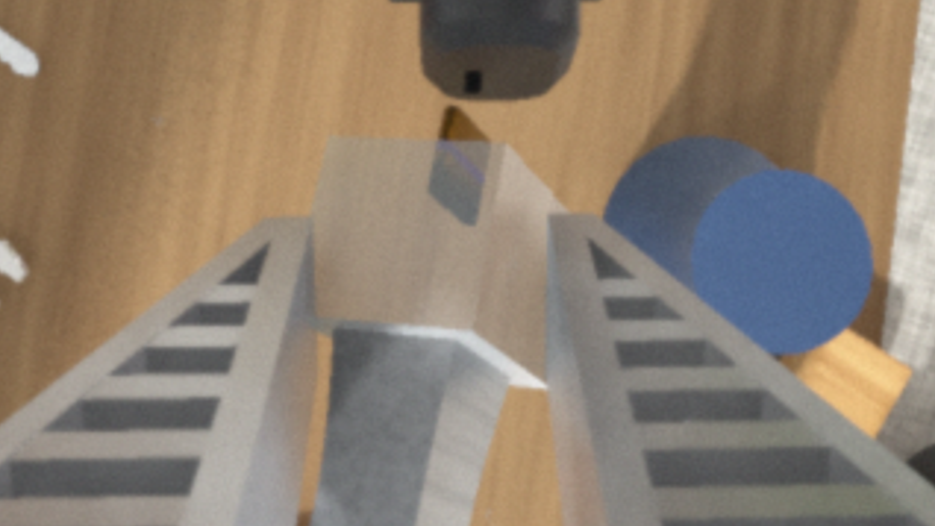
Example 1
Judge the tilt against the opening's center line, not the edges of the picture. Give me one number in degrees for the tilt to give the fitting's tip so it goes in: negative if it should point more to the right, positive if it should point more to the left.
+11°
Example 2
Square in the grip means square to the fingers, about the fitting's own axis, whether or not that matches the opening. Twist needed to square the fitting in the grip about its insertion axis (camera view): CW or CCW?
CW
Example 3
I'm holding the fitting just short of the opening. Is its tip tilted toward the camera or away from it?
Away from the camera.
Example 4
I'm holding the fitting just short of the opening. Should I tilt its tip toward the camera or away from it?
Toward the camera.
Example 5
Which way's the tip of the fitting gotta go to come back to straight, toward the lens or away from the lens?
Toward
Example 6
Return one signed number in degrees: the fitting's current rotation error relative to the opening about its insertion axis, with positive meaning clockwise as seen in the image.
-23
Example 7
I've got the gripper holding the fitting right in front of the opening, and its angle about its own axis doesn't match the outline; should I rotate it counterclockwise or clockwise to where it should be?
Rotate it 23° clockwise.
